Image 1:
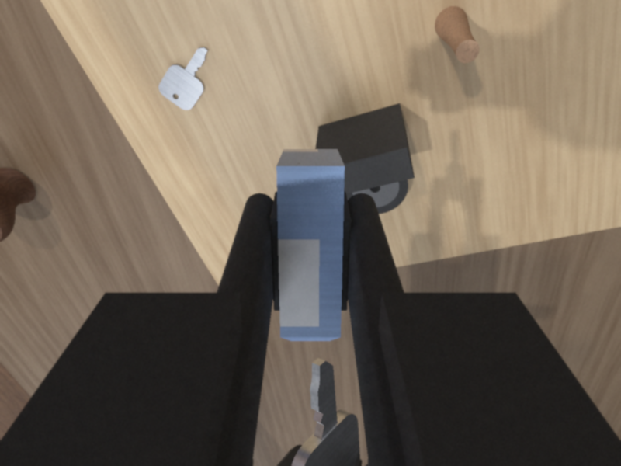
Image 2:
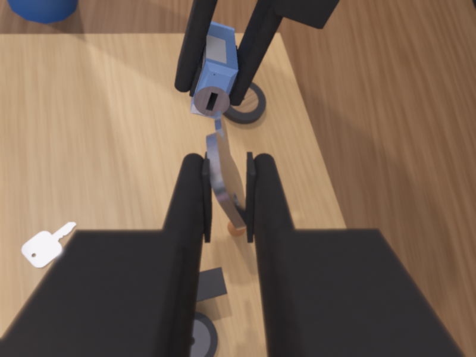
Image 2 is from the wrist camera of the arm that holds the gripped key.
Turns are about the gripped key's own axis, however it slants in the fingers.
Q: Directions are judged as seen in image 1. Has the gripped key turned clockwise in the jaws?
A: yes
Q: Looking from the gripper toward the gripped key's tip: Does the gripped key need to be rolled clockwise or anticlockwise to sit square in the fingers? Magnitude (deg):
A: clockwise, 20°
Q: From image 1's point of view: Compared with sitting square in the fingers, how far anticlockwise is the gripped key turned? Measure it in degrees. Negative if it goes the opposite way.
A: -20
